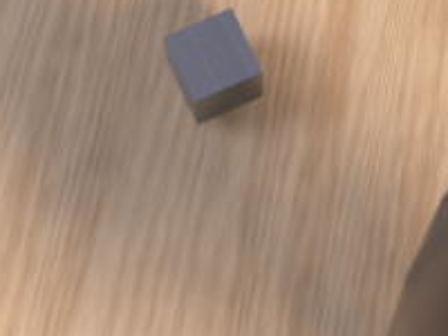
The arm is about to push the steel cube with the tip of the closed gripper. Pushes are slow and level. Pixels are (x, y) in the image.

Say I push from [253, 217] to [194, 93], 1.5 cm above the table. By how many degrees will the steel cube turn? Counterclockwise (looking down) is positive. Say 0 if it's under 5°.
-43
